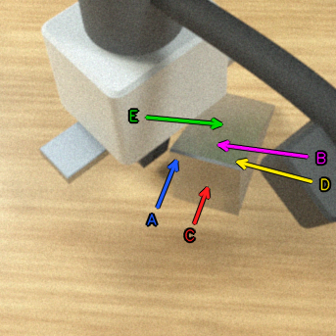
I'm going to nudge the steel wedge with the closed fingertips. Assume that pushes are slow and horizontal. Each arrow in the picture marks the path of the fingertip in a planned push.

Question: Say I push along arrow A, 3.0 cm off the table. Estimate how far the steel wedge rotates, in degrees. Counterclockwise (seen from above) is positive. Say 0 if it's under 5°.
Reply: -16
